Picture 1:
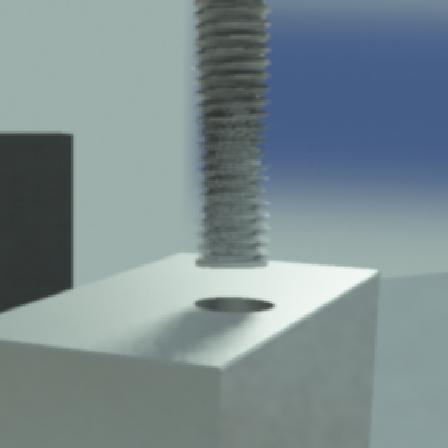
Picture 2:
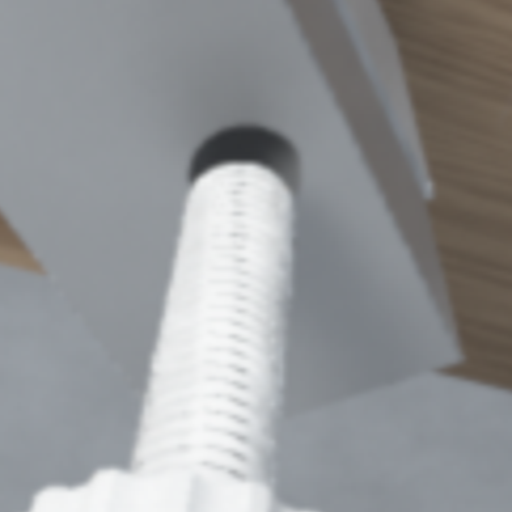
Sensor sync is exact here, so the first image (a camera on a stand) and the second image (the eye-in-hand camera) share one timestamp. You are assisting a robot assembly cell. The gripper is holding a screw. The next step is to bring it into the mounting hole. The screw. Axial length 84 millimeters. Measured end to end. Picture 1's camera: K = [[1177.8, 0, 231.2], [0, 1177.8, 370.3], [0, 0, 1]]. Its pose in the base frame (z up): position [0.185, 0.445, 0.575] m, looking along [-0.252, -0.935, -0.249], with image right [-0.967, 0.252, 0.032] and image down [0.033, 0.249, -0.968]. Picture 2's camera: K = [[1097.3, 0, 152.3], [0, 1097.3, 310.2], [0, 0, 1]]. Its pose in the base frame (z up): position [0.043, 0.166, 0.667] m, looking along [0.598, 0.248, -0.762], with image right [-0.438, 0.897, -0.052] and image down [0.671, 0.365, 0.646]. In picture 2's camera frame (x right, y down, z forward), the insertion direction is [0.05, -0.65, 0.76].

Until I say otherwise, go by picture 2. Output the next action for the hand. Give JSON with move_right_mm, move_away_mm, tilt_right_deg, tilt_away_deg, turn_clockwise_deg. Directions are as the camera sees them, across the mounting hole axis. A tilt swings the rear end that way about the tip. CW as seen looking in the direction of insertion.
{"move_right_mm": 0.6, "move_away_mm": -0.7, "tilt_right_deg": 5, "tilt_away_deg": 3, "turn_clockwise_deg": 0}

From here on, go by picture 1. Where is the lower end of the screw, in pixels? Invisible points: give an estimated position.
(231, 266)

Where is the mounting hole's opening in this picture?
(234, 304)

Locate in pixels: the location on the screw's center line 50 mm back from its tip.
(232, 16)

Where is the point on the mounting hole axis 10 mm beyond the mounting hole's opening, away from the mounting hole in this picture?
(236, 256)

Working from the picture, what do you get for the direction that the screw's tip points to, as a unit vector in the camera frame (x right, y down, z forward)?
[0.00, 0.99, 0.16]

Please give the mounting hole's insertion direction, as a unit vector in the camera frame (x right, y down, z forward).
[-0.03, 0.97, 0.25]

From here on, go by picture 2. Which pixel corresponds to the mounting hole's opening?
(245, 174)

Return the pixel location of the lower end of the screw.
(242, 208)

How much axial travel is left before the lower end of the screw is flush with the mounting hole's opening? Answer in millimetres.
8 mm

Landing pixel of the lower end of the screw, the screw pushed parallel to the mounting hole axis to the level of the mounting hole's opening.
(241, 178)

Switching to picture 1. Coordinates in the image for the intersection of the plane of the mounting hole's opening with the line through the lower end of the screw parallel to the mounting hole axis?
(230, 304)

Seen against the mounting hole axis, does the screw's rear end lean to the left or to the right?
Left
